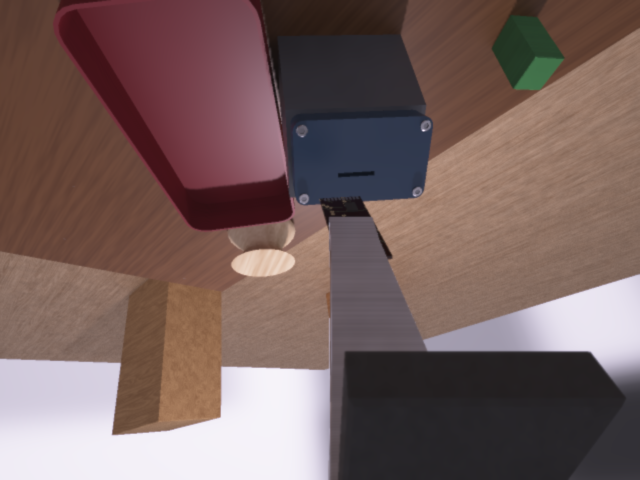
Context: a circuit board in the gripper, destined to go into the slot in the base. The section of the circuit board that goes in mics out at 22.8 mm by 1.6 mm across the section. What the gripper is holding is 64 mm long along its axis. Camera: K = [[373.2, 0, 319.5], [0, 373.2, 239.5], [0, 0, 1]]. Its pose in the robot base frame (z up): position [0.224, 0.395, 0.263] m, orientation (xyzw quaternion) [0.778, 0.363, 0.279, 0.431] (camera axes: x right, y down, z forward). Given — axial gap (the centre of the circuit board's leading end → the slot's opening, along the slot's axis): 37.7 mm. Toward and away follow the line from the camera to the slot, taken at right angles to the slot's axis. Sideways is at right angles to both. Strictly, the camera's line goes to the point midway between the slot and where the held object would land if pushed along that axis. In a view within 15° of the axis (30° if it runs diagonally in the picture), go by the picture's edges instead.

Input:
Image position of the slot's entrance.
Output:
(356, 174)
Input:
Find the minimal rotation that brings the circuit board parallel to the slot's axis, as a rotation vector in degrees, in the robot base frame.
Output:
[-1, 1, -1]
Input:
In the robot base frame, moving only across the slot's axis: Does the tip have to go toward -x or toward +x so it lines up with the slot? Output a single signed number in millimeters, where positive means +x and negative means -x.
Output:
11.7
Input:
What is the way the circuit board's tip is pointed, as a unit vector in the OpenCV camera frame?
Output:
[-0.12, -0.49, 0.86]
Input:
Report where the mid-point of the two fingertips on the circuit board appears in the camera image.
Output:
(350, 229)
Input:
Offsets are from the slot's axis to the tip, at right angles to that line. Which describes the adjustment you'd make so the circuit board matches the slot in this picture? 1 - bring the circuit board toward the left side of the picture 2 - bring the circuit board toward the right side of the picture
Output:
2
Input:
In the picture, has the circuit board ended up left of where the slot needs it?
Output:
Yes
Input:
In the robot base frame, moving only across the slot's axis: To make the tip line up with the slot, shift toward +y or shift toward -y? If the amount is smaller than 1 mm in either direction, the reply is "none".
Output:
+y
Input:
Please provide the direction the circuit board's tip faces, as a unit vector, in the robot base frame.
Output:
[0.42, -0.32, -0.85]
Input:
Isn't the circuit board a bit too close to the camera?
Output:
Yes
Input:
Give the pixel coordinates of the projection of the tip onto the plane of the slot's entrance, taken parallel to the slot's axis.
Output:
(329, 175)
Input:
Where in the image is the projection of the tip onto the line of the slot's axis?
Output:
(371, 196)
